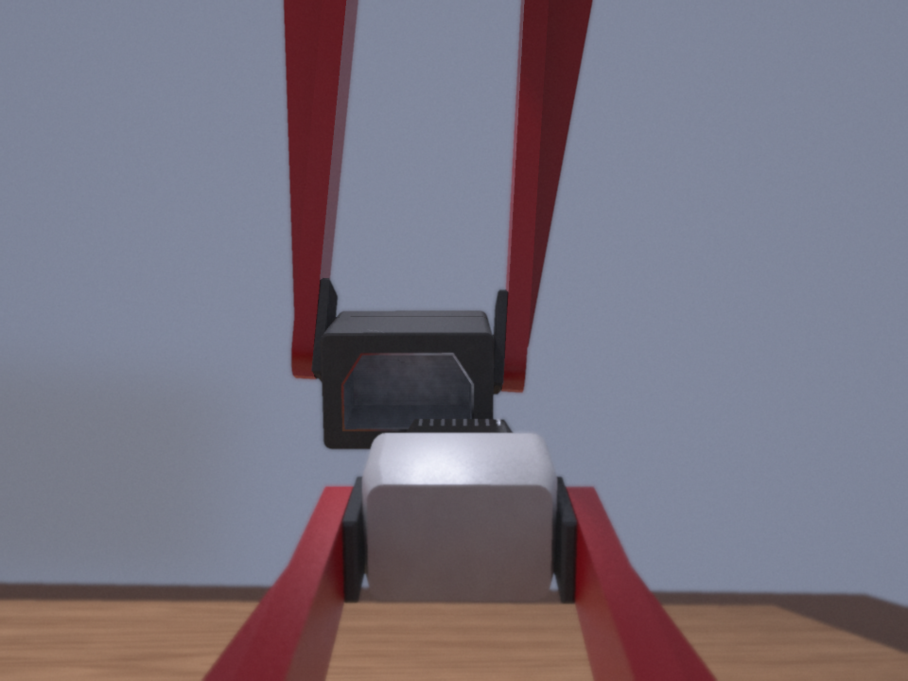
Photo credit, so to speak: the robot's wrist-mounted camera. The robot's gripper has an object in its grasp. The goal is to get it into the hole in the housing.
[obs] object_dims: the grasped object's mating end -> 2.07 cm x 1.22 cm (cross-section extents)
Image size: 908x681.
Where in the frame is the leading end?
[459, 454]
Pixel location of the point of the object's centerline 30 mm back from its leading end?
[459, 528]
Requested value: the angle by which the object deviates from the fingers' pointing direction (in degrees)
0 degrees
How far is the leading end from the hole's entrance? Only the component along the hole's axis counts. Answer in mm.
Can't tell exactly when looking along the axis: probably 0 to 6 mm. A look from the side would help.
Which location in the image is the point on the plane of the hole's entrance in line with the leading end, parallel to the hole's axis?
[459, 448]
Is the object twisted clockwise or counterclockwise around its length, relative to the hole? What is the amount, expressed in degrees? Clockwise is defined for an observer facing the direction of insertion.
0 degrees
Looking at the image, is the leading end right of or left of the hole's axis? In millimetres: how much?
Right, 9.1 mm
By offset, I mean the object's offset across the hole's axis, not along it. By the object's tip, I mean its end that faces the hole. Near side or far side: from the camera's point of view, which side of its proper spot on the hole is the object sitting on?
Far side
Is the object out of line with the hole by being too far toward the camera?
No
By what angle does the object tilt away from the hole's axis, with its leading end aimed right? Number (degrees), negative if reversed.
1
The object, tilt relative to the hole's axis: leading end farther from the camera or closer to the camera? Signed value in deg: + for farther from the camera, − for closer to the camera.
-1
